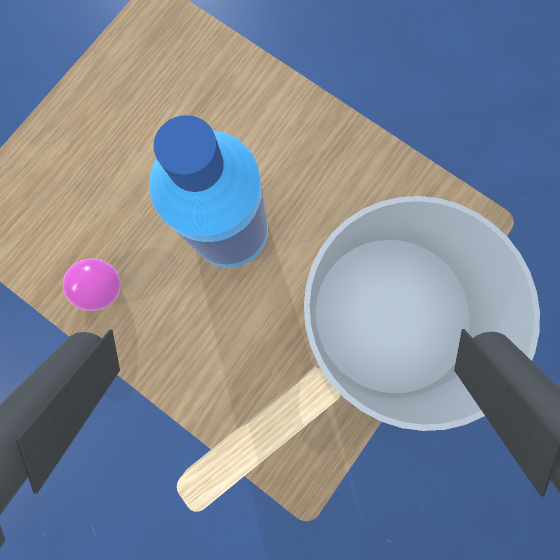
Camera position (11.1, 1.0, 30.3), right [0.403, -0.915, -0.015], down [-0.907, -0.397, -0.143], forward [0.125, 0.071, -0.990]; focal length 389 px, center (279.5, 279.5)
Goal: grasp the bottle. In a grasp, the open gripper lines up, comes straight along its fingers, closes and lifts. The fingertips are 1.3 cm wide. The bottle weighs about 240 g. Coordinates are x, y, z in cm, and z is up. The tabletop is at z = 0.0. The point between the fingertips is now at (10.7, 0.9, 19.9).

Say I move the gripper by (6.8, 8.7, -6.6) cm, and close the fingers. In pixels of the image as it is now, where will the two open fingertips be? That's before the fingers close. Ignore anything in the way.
(79, 135) and (270, 133)

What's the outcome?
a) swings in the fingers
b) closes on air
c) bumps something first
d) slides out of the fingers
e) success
e

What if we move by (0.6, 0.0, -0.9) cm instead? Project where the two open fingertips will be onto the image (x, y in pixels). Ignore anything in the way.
(139, 328) and (452, 328)

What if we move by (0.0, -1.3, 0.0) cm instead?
(161, 370) and (506, 371)
